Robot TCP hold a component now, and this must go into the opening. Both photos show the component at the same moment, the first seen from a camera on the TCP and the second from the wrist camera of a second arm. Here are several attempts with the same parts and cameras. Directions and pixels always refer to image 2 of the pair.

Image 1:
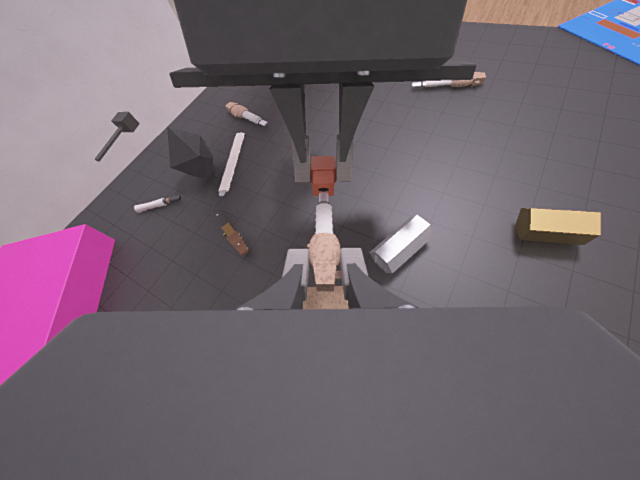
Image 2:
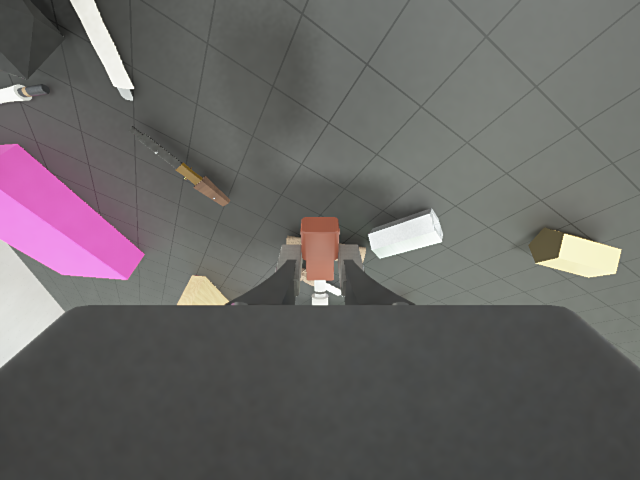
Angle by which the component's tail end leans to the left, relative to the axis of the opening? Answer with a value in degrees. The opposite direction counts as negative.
0
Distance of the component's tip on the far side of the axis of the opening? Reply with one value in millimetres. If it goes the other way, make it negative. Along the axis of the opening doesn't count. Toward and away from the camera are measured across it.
0.0
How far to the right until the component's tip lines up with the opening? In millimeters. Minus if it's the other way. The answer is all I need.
0.0
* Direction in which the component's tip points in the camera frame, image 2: [0.00, -0.80, -0.60]
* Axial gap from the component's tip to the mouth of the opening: 3.7 mm

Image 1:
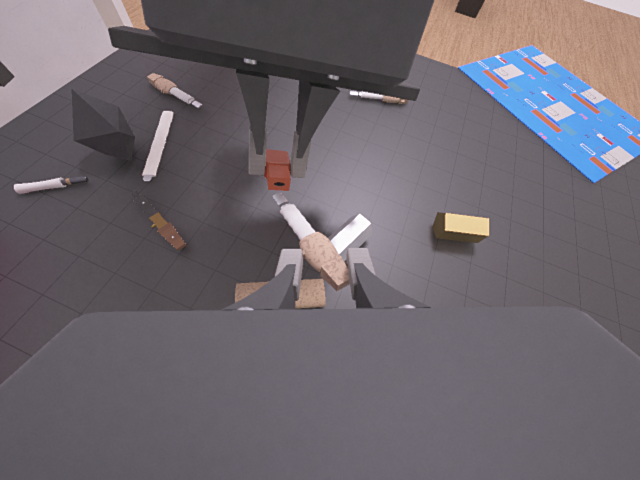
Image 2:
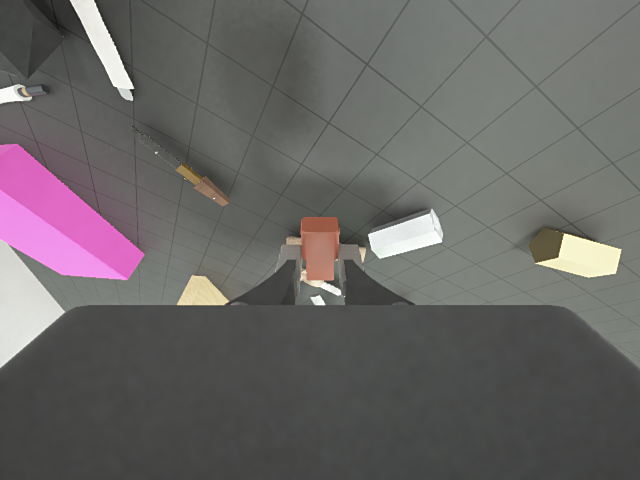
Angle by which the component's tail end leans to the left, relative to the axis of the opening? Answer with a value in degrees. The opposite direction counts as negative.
-21
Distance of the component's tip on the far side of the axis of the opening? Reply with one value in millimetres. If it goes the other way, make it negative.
-2.2
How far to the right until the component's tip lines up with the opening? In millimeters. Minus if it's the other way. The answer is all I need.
2.7
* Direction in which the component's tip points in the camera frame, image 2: [-0.36, -0.75, -0.55]
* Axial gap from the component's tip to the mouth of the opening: 12.4 mm
